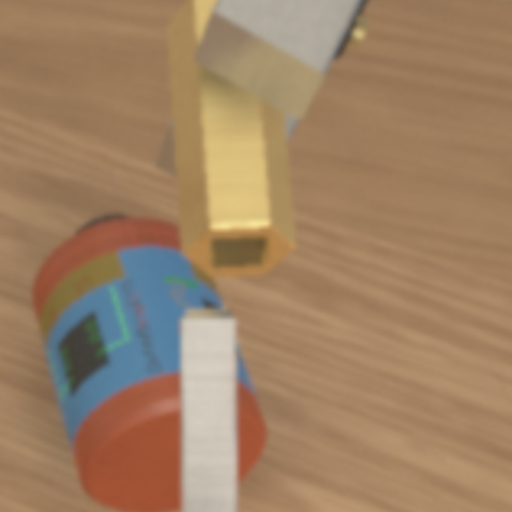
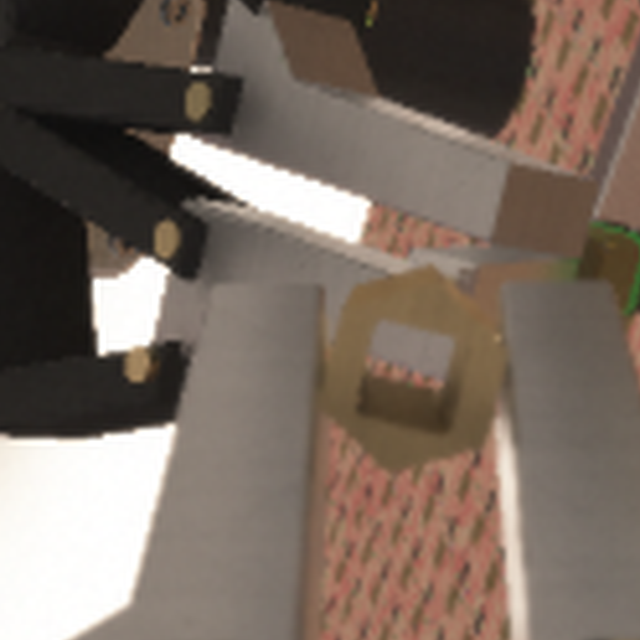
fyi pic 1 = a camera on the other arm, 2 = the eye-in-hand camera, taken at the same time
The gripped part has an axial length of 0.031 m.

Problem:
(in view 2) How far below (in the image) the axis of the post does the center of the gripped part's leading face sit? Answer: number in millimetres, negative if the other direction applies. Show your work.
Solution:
Leading end at [413, 342], post at [433, 291]
Gap along the axis ≈ 7.2 mm
Pushed straight on, it lands at [435, 337]
Its miss has a component of 45.3 px down in the image
Scale that way ≈ 11.5 px/mm
Offset = 45.3 / 11.5 = 3.9 mm
So: 3.9
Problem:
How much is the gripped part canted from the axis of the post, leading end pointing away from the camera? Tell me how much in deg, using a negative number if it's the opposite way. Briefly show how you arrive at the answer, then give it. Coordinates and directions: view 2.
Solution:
Leading end at [413, 342]
30 mm back along its center line: [413, 376]
If it were straight, that would be at [294, 368]
The difference has a component of 110.6 px towards the camera
At about 13.8 px/mm, that's 110.6 / 13.8 = 8.0 mm
Its rear end leans asin(8.0 / 30) = 15° that way, so its leading end points away from the camera
So: 15
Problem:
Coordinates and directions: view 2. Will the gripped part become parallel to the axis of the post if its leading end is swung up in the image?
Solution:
no
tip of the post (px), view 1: [207, 311]
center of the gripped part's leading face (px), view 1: [239, 252]
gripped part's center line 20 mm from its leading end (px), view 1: [227, 104]
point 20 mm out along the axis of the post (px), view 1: [205, 139]
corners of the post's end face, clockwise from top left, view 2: [412, 255], [468, 270], [454, 327], [399, 312]
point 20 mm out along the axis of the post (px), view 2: [365, 300]
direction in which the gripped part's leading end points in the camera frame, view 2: [-0.03, -0.11, 0.99]
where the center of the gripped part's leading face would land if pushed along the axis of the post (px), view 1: [239, 313]
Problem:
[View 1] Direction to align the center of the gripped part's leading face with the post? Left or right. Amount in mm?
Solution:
left, 3.8 mm
